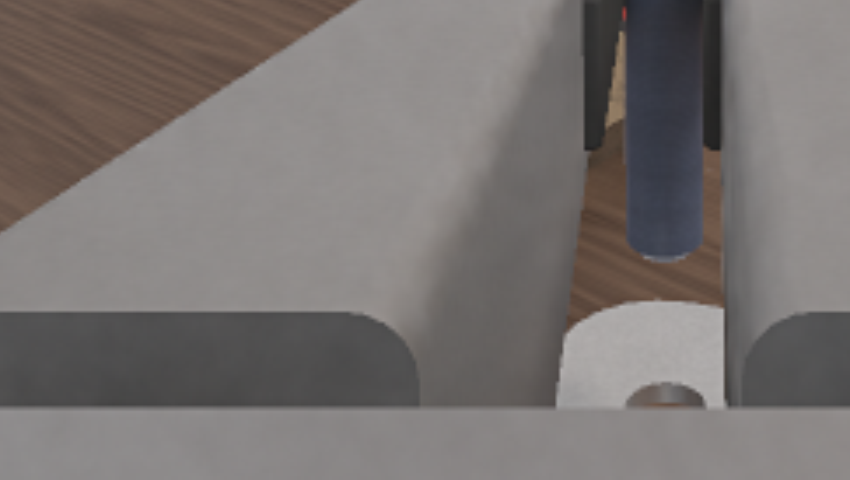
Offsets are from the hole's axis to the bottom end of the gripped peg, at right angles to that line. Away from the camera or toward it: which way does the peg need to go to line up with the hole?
toward

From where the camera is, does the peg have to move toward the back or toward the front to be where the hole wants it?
front
